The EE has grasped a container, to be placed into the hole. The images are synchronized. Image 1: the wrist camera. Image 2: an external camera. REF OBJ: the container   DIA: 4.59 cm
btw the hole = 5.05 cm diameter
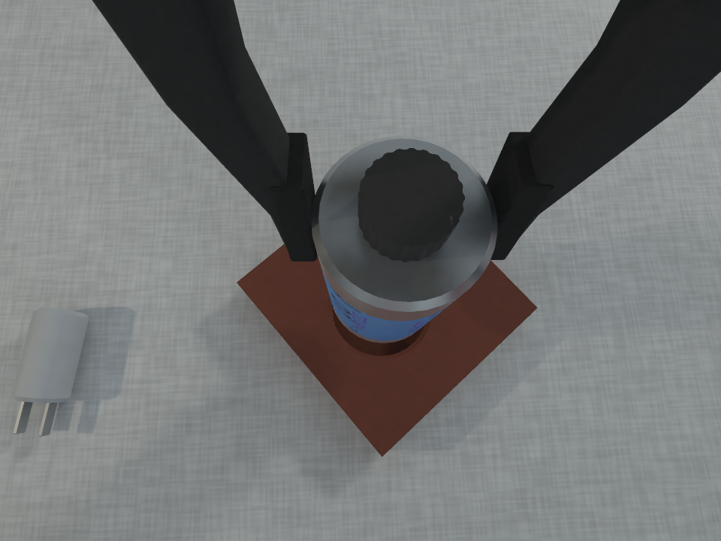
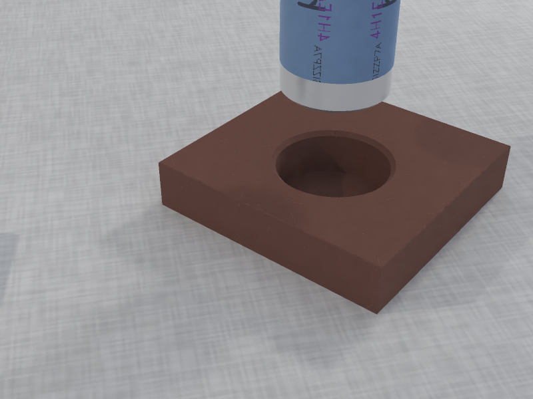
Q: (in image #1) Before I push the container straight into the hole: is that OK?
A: Yes. It's lined up and straight, so guide it straight in.
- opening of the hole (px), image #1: (380, 306)
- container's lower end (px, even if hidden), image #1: (382, 291)
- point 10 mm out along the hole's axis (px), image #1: (381, 303)
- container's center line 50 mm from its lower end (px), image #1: (391, 261)
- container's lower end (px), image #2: (334, 88)
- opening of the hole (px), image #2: (333, 161)
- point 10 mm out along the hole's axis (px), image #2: (334, 141)
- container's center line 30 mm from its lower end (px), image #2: (338, 19)
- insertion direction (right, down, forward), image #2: [0.00, 0.82, 0.57]
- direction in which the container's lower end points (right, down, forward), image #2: [0.00, 0.82, 0.57]
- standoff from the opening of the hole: 35 mm
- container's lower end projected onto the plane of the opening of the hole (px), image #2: (330, 160)
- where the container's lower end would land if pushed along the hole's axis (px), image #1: (378, 304)
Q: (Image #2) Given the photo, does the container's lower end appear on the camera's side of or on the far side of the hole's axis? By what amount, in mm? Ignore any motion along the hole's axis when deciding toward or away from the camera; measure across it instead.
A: far side, 1 mm
